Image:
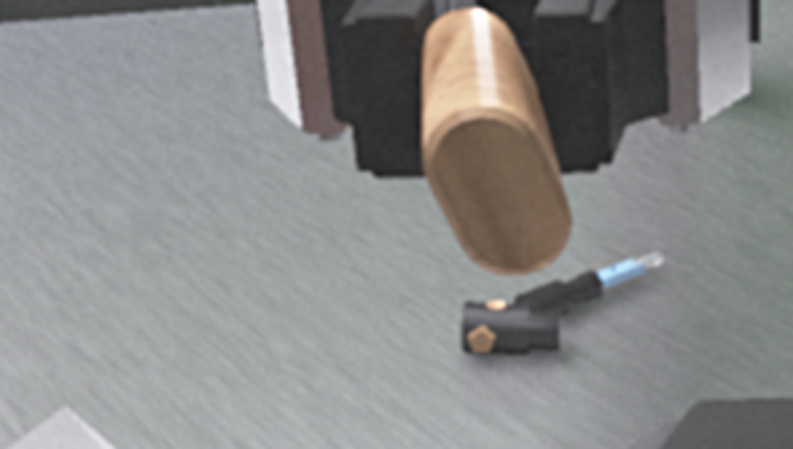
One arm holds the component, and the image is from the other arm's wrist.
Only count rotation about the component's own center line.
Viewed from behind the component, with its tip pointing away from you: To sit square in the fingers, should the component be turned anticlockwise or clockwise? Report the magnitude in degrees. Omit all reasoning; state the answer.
20° anticlockwise
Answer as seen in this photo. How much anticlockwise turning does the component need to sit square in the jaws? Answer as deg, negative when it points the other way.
-20
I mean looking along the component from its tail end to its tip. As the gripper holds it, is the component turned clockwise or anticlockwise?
Clockwise
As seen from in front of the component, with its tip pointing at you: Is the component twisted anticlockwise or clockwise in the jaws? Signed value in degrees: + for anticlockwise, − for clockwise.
+20
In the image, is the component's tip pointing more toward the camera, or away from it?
Toward
